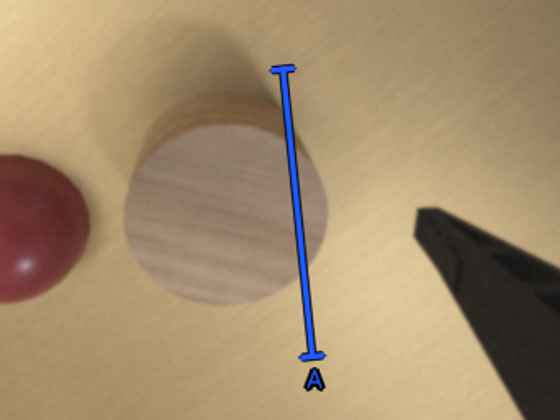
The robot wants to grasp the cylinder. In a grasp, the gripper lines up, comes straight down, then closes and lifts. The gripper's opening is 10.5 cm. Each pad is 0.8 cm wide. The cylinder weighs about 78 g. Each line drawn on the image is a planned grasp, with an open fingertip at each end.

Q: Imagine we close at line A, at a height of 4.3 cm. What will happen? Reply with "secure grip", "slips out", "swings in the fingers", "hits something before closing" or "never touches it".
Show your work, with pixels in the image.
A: Open fingertips: [282, 69] and [312, 356]
Way in: clear.
Between the pads: nothing. They close 0.8 cm short of it.
Answer: never touches it
